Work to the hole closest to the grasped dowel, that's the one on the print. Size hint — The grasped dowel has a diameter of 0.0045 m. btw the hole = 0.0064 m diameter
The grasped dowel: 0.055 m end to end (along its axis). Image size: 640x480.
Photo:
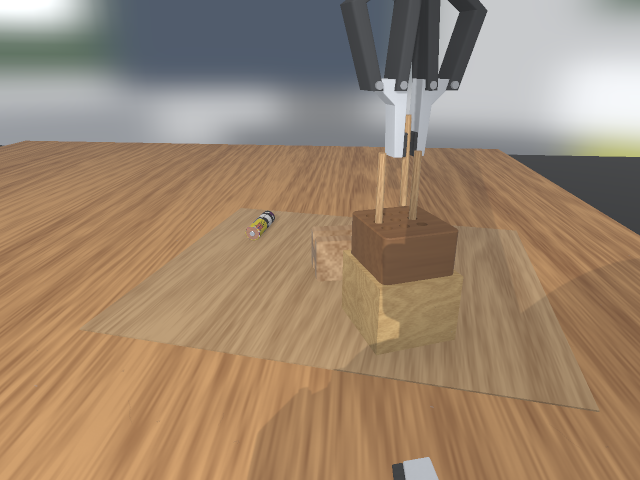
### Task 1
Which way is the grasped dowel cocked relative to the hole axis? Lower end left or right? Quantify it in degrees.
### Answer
1 deg right

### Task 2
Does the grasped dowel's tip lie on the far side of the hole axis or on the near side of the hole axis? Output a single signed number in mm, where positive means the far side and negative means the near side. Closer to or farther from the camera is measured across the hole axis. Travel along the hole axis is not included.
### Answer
1

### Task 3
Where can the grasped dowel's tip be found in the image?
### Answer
(403, 204)

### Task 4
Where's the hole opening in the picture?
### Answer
(403, 212)

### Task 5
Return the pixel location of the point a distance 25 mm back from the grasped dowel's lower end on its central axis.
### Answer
(405, 165)

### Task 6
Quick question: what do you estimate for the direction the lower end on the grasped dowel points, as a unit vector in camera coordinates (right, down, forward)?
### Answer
[0.02, 0.92, 0.38]

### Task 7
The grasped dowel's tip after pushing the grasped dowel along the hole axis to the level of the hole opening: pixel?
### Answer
(402, 211)

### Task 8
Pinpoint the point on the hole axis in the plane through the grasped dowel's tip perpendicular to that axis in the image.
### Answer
(404, 205)
